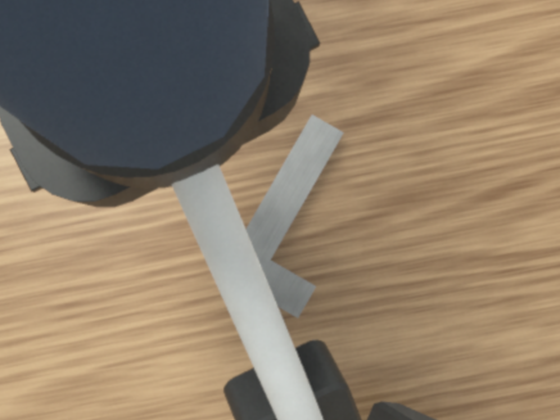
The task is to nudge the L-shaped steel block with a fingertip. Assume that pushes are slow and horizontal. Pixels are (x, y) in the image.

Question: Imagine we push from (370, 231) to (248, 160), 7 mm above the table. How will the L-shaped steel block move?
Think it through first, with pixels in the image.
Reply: In the image, it goes mostly left.
The center of mass is at (282, 222).
The push's line passes above the center of mass.
Pushing left, above the center of mass, turns it counterclockwise.
Answer: It slides, and turns counterclockwise by about 45° (seen from above).
